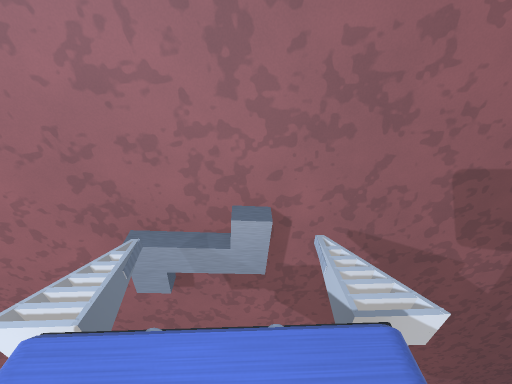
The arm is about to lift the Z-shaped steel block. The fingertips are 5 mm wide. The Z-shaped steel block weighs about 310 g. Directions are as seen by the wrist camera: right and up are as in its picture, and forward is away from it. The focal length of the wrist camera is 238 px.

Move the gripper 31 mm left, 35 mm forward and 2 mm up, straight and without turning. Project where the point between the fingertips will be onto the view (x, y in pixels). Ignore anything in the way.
[185, 226]

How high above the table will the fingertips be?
-3 mm

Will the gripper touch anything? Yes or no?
Yes
